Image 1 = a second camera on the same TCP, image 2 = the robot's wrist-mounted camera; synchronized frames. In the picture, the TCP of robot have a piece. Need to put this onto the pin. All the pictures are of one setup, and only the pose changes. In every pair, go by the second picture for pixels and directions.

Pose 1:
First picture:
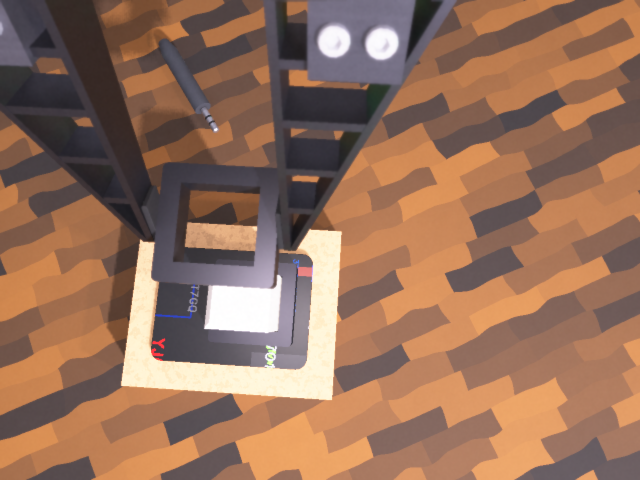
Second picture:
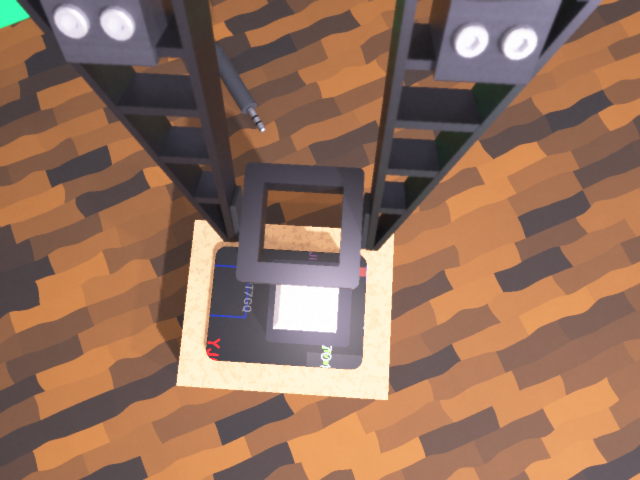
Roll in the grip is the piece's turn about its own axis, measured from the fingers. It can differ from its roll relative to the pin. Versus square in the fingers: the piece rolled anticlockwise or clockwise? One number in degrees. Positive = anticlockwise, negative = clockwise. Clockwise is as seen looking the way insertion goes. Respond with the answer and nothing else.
0.0
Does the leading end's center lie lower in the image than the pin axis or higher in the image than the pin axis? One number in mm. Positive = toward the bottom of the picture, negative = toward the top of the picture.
-18.8
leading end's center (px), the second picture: (302,229)
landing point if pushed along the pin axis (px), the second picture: (306,242)

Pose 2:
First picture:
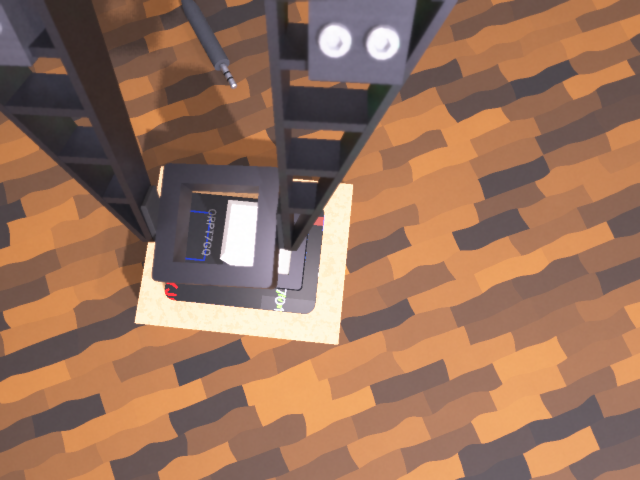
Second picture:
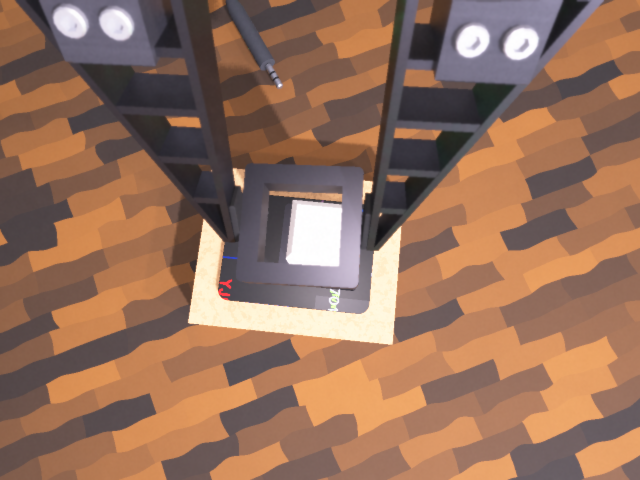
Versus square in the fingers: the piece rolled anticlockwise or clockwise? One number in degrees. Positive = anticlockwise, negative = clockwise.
0.1
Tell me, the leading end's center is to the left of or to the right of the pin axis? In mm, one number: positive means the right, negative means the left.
-4.0
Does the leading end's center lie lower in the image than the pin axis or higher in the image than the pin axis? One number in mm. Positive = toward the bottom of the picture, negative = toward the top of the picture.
4.6
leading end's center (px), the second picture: (303,229)
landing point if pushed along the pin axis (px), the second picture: (307,243)

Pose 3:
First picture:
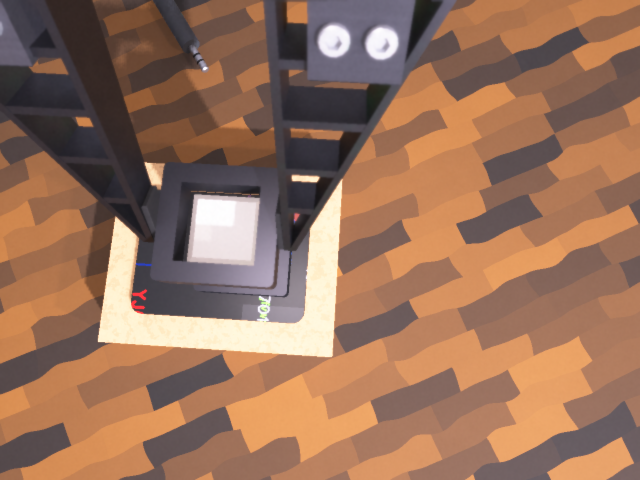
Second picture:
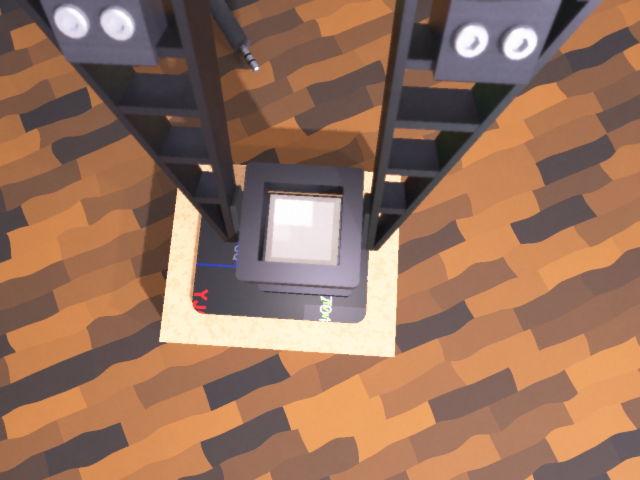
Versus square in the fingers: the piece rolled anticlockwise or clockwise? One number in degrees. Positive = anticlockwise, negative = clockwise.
0.0
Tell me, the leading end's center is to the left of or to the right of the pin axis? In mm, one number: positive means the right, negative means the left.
0.0
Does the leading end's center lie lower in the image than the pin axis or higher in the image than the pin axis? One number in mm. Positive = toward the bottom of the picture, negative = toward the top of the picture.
0.0
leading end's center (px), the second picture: (302,229)
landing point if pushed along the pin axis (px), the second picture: (302,229)

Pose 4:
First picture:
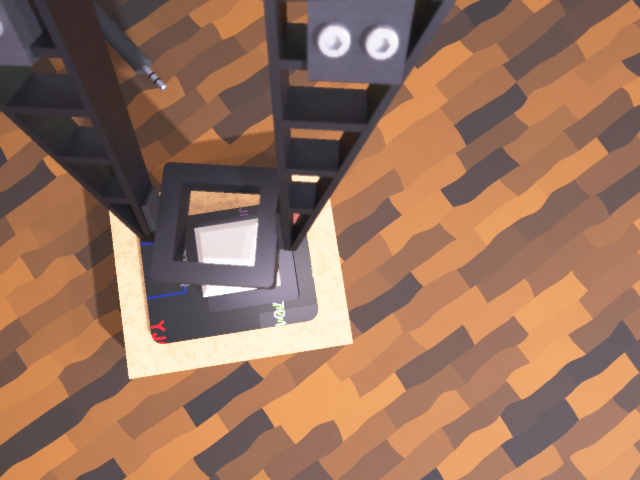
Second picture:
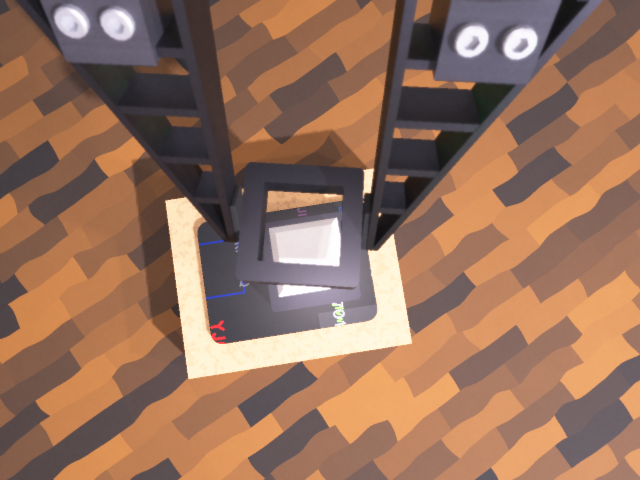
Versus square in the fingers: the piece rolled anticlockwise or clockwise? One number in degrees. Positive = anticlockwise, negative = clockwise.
0.0
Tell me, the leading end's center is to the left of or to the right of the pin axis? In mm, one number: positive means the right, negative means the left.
-1.3
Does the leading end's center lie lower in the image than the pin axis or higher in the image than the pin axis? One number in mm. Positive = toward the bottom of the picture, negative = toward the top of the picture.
-7.7
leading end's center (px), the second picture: (302,229)
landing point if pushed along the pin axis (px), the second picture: (303,231)

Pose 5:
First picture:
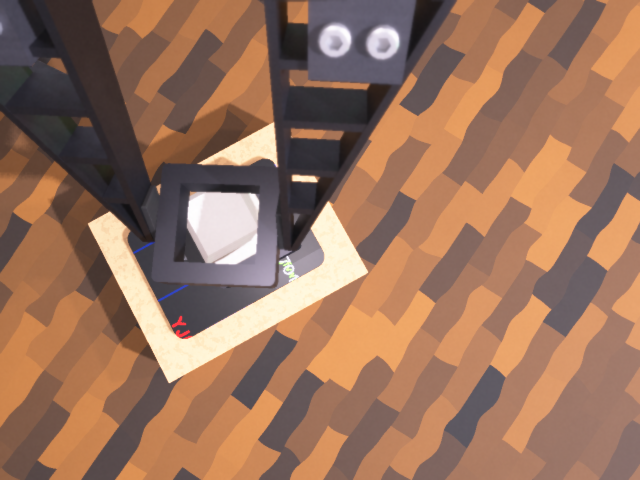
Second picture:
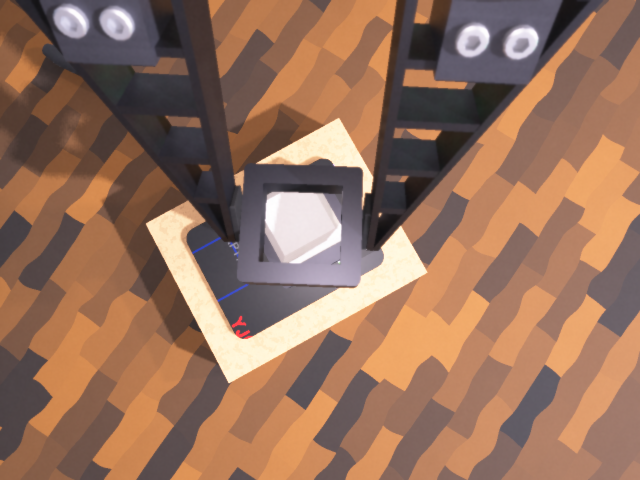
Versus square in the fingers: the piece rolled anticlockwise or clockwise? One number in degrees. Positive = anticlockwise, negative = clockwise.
1.4
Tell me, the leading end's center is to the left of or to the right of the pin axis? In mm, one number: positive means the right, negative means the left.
2.2
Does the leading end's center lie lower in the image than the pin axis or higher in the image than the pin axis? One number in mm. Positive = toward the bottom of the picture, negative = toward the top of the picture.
4.2
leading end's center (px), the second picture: (302,229)
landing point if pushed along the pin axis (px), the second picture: (303,230)

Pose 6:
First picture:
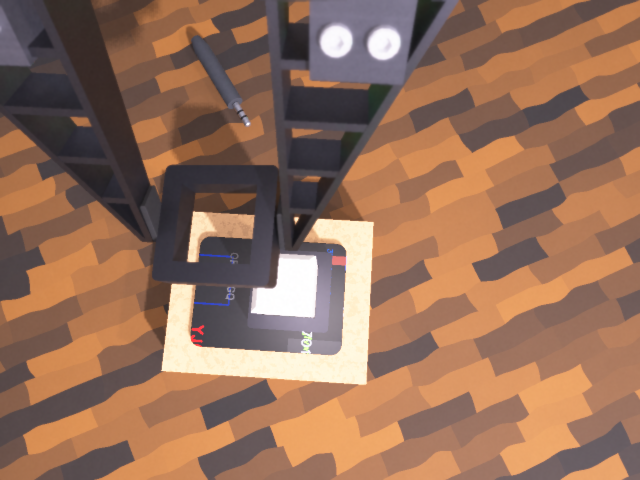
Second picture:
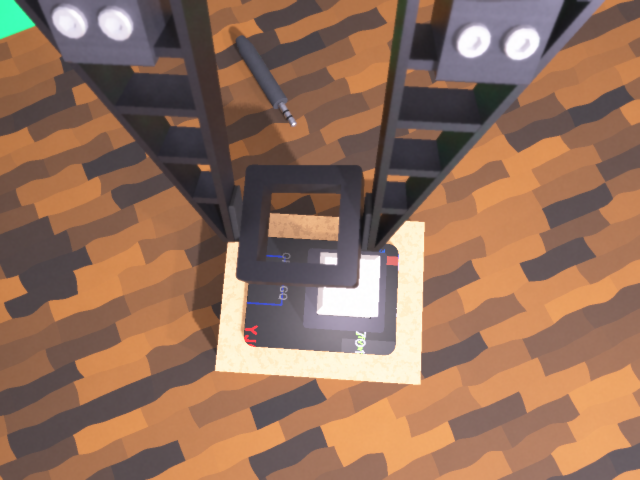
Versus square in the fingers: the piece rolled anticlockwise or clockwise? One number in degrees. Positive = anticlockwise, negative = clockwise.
-0.1
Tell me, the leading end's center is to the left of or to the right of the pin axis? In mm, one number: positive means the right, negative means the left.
-13.9
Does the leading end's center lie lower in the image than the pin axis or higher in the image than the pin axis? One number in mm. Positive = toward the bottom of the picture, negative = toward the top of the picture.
-13.3
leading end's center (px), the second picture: (305,229)
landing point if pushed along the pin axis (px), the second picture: (309,245)
